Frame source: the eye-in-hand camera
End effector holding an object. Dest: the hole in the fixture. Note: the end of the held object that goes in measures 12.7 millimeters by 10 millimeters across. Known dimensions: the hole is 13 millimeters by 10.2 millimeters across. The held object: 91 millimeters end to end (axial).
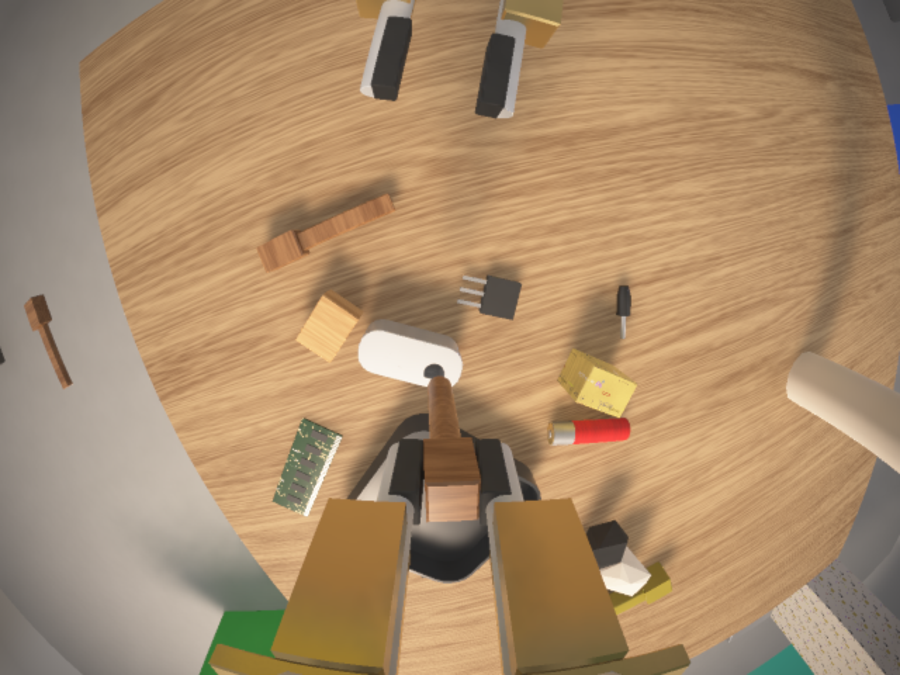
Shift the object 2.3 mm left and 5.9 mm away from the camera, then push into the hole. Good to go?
Not yet. Swing the object's rear end 2.9° toward the camera, pivoting on its tip. Twist it 16.4° clockwise, as seen from its rear end. Then make that move, and guide it straight in.
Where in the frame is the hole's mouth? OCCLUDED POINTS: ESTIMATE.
(434, 373)
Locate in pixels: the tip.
(439, 386)
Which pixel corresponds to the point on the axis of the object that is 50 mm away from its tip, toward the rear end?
(445, 438)
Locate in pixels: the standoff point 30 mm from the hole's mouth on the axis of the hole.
(436, 392)
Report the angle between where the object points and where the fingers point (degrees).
4.3°
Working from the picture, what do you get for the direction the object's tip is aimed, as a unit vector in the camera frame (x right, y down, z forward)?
[-0.07, -0.31, 0.95]
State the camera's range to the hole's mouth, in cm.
24.5 cm
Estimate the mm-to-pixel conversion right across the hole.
1.6
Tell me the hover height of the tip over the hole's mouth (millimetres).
36.2 mm
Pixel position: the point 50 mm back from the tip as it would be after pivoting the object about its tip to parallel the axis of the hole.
(445, 432)
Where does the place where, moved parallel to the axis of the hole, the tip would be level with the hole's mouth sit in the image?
(436, 364)
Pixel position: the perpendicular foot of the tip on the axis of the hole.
(436, 397)
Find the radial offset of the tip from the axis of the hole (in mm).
6.3 mm
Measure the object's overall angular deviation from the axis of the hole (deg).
2.9°
